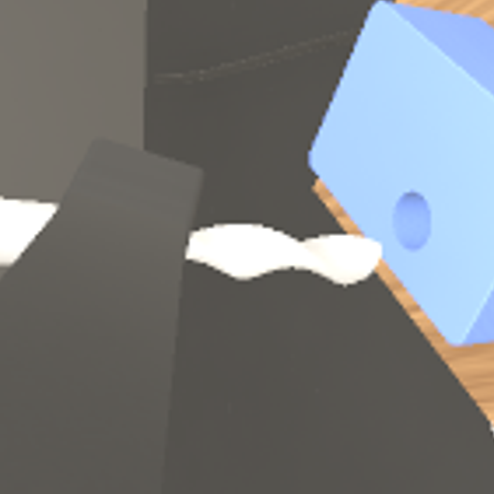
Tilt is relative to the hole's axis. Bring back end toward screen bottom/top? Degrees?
Toward screen bottom, 5°
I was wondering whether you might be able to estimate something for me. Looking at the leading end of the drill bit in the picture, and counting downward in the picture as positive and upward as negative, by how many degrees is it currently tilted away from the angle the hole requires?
+5°
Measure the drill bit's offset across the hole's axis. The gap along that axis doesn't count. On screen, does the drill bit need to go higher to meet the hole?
Yes
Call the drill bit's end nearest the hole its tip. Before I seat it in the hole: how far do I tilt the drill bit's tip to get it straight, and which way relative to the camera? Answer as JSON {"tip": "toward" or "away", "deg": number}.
{"tip": "toward", "deg": 4}
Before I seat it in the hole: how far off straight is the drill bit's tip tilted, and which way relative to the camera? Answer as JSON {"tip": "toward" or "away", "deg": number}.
{"tip": "away", "deg": 4}
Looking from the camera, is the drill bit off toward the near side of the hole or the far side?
Far side
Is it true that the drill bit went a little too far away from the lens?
Yes
